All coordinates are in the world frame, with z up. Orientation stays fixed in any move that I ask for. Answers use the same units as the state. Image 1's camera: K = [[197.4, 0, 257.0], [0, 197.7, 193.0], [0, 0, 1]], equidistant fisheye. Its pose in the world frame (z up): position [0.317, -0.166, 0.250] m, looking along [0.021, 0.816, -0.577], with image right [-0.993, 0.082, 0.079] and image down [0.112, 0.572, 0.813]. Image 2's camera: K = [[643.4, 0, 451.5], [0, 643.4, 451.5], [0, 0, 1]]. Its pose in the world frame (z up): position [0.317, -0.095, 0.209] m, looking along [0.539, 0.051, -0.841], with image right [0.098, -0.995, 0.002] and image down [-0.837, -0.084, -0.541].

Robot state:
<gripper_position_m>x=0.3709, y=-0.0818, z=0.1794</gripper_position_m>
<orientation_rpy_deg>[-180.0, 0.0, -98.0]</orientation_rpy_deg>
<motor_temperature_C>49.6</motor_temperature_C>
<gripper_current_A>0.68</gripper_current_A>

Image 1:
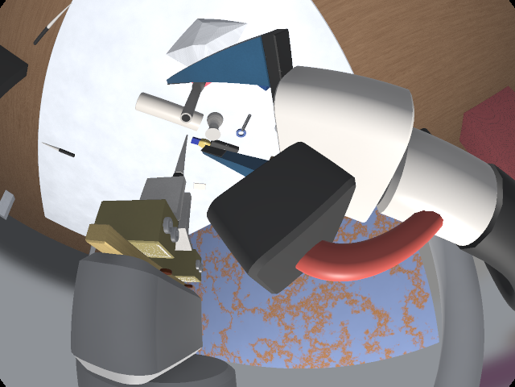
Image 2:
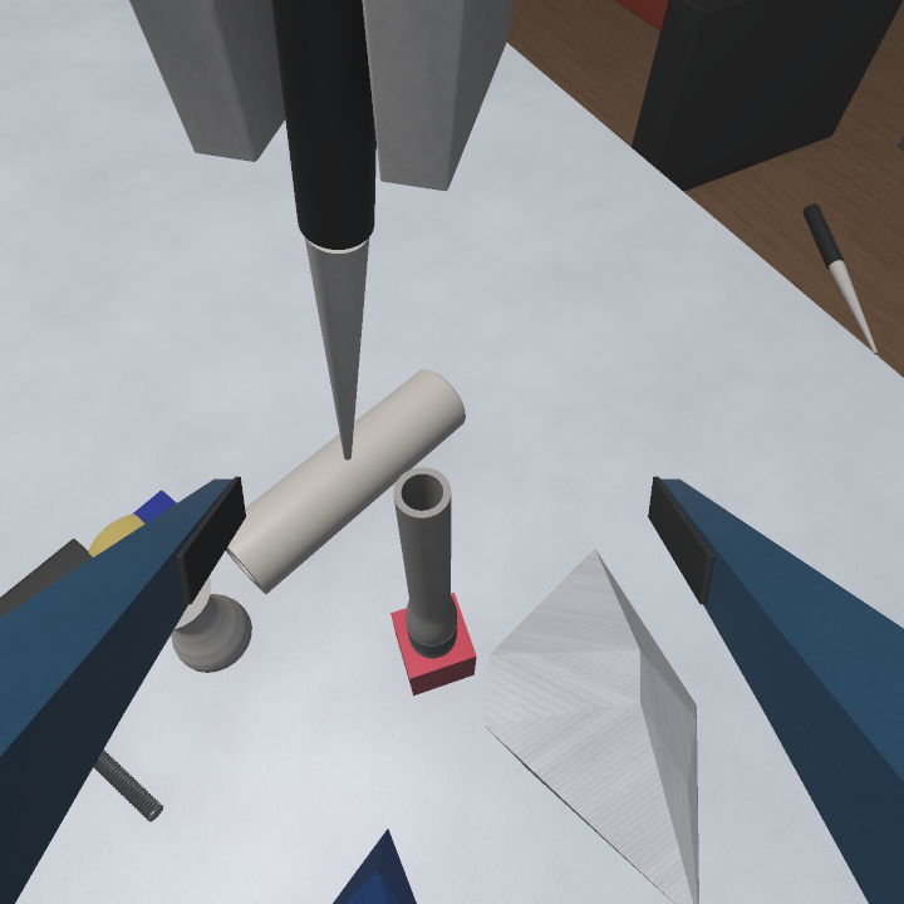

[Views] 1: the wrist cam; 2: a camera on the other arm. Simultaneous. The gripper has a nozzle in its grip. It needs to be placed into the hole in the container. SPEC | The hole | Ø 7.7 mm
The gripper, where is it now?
x=0.3709, y=-0.0818, z=0.1794

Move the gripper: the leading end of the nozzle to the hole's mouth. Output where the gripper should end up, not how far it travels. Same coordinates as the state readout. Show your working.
Now at x=0.3709, y=-0.0818, z=0.1794
Move by x=-0.0019, y=-0.0131, z=-0.0069
x: 0.3709 - 0.0019 = 0.3690
y: -0.0818 - 0.0131 = -0.0949
z: 0.1794 - 0.0069 = 0.1725
Final answer: x=0.3690, y=-0.0949, z=0.1725
